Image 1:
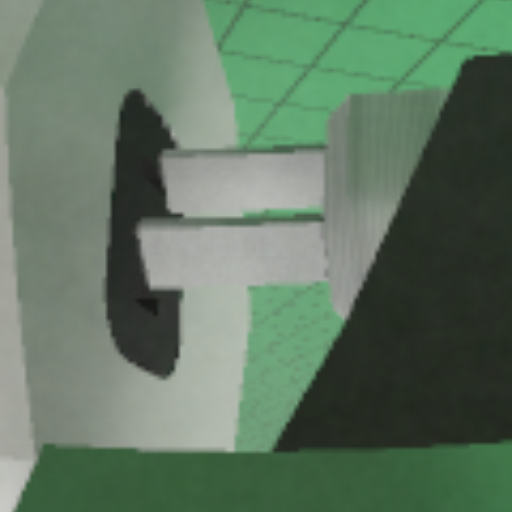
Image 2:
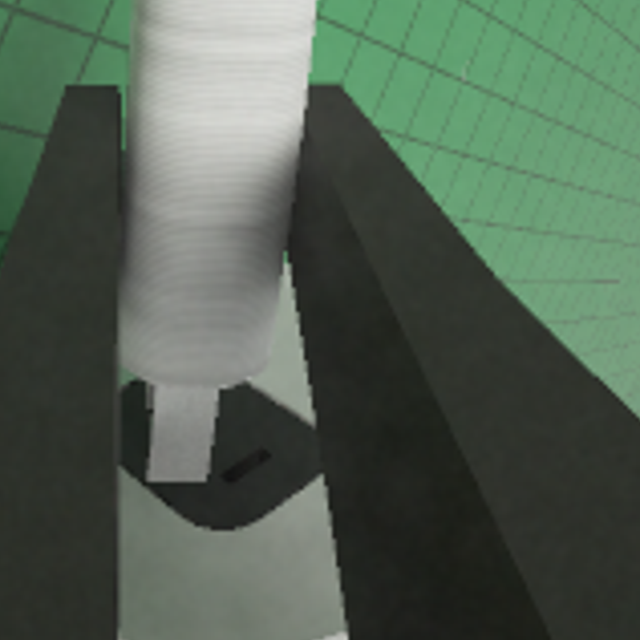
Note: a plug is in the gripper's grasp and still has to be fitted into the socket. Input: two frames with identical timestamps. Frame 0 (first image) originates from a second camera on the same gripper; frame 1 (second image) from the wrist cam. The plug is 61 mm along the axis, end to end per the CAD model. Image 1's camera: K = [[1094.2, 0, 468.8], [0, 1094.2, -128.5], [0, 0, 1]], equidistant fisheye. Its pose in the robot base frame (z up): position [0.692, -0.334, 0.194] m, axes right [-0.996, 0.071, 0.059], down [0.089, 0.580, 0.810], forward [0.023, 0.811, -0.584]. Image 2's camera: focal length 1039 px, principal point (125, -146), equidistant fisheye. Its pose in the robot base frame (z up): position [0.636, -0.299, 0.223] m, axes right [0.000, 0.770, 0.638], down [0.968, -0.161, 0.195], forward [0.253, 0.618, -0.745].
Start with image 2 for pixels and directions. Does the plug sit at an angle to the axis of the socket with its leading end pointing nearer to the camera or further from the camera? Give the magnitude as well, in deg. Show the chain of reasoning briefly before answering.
If it were straight, the plug would be seen about 43° from end-on
It's seen about 49° from end-on
Its tail end leans 49 - 43 = 6° further from the camera, so its leading end points nearer to the camera
Answer: 6° nearer
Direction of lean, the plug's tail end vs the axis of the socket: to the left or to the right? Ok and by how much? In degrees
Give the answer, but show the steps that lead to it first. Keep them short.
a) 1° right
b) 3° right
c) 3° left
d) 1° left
Leading end at (174, 443)
50 mm back along its center line: (214, 34)
If it were straight, that would be at (186, 53)
The difference has a component of 26.9 px to the right
At about 10.96 px/mm, that's 26.9 / 10.96 = 2.5 mm
Its tail end leans asin(2.5 / 50) = 3° that way, so its leading end points to the left
Answer: b
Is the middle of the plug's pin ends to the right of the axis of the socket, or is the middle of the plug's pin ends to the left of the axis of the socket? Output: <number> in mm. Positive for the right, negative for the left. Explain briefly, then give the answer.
Leading end at (174, 443), socket at (207, 436)
Gap along the axis ≈ 1.8 mm
Pushed straight in, it lands at (173, 453)
Its miss has a component of 32.9 px to the left
Scale that way ≈ 8.74 px/mm
Offset = 32.9 / 8.74 = 3.8 mm
Answer: -3.8
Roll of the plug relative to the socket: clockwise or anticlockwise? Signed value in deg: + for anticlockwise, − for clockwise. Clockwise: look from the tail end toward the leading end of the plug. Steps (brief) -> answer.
Across its leading end, its midline runs from (146, 442) to (201, 443)
Matched to the socket, that would run from (152, 454) to (194, 432)
So it's rolled about 40° clockwise
Answer: -40
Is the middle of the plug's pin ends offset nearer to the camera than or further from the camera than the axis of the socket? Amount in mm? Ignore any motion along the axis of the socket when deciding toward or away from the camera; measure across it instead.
3.0 mm nearer
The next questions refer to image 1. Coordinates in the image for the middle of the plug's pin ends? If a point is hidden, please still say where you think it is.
(152, 216)
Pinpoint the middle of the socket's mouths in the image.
(150, 236)
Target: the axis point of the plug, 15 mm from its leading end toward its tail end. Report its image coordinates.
(312, 210)
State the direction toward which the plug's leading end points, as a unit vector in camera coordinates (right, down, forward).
[-0.99, 0.06, -0.08]
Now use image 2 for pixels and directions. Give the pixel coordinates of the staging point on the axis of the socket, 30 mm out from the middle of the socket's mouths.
(219, 235)
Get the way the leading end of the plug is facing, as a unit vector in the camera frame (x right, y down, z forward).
[-0.06, 0.99, 0.16]
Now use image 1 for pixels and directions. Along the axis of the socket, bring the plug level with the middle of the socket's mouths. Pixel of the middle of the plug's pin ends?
(133, 216)
